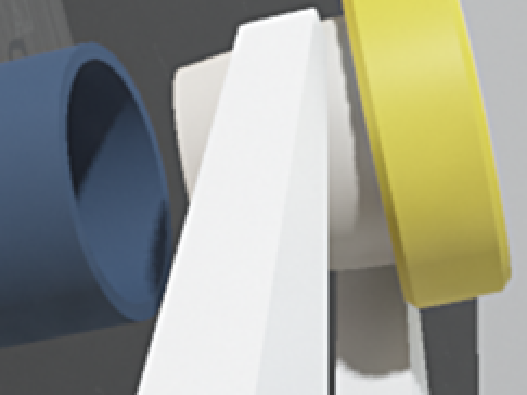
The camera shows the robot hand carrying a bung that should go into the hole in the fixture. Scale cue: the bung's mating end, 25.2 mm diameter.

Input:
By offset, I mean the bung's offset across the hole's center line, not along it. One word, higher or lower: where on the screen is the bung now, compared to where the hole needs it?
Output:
lower
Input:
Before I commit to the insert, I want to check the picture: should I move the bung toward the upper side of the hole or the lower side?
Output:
Move it toward the upper side in the picture.
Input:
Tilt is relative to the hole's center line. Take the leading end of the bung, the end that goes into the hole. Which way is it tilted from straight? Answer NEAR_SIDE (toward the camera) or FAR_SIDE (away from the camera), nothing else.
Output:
NEAR_SIDE
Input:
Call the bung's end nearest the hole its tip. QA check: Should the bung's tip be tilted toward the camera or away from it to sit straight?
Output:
The tip should be tilted 9° away from the camera.
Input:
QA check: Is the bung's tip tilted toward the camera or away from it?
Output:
The tip is tilted 9° toward the camera.
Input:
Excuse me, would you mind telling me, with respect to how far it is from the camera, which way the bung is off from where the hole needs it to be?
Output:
Too near the camera
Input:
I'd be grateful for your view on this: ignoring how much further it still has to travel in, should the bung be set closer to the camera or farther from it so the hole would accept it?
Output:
farther
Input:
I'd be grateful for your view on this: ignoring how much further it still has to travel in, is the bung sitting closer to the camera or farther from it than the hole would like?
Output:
closer
